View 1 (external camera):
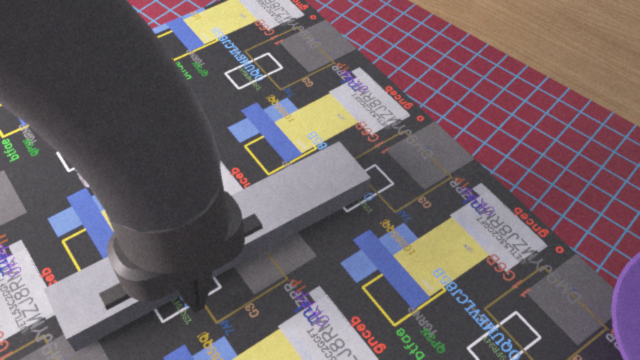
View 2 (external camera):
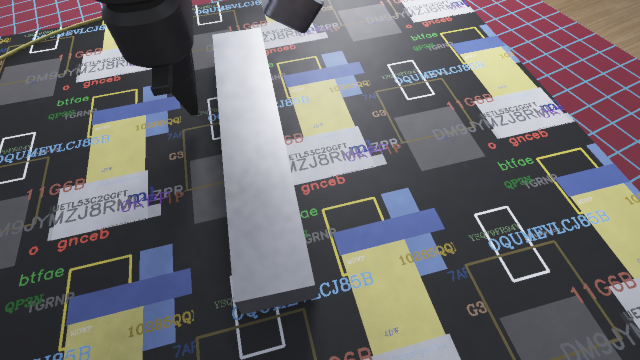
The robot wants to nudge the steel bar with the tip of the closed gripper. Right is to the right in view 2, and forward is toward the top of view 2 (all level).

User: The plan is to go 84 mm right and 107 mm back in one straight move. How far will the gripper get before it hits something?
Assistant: About 37 mm
